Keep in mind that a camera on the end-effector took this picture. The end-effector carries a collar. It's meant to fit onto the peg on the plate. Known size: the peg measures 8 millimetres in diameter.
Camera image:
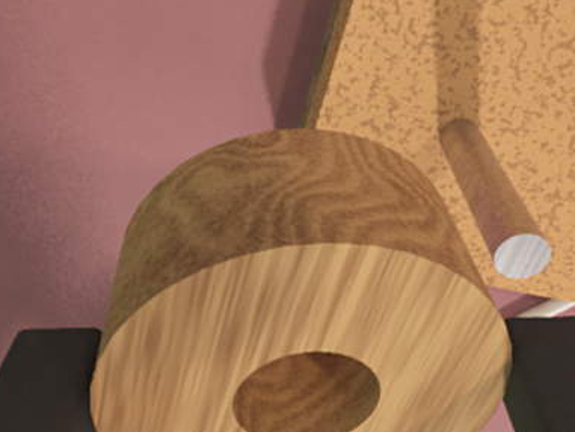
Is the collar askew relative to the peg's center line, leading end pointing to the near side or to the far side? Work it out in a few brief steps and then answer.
If it were straight, the collar would be seen about 41° from end-on
It's seen about 45° from end-on
Its rear end leans 45 - 41 = 4° to the far side, so its leading end points to the near side
Final answer: near side

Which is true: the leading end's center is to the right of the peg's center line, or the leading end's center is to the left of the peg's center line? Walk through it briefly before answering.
Leading end at (290, 267), peg at (522, 256)
Gap along the axis ≈ 2.7 mm
Pushed straight on, it lands at (290, 254)
Its miss has a component of 223.8 px left
Scale that way ≈ 7.09 px/mm
Offset = 223.8 / 7.09 = 31.6 mm
Final answer: left

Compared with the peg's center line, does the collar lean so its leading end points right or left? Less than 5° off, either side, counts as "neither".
neither

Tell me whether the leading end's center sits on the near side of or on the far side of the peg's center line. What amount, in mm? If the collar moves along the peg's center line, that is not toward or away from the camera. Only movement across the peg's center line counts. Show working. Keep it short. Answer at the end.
Leading end at (290, 267), peg at (522, 256)
Gap along the axis ≈ 2.7 mm
Pushed straight on, it lands at (290, 254)
Its miss has a component of 54.2 px to the near side
Scale that way ≈ 5.52 px/mm
Offset = 54.2 / 5.52 = 9.8 mm
Final answer: near side, 9.8 mm
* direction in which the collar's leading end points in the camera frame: [-0.10, -0.49, 0.86]
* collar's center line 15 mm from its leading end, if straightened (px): (290, 357)
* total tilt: 6°
